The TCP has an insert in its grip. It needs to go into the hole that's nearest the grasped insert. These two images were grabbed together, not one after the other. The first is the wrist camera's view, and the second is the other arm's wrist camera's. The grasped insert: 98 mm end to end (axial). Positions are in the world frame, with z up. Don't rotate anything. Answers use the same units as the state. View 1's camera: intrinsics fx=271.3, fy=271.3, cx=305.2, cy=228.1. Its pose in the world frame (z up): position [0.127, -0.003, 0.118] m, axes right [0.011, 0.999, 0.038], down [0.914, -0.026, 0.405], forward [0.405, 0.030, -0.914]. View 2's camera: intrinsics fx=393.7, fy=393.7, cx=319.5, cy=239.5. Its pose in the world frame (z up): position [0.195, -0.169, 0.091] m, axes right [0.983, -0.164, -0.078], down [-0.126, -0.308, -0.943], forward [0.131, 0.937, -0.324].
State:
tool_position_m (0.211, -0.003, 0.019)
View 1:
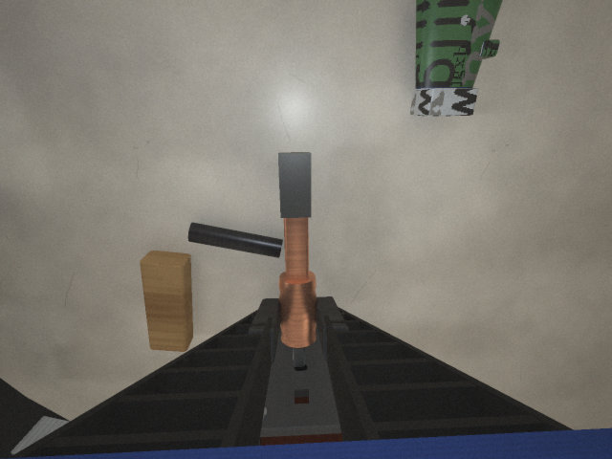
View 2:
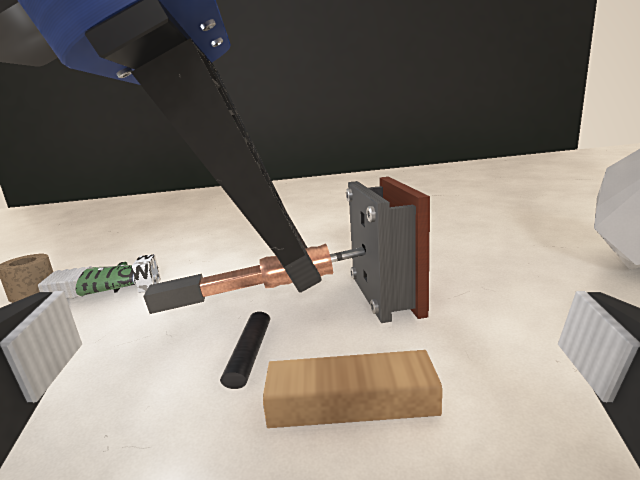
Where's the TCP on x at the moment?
0.211 m

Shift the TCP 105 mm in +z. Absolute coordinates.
(0.211, -0.003, 0.124)
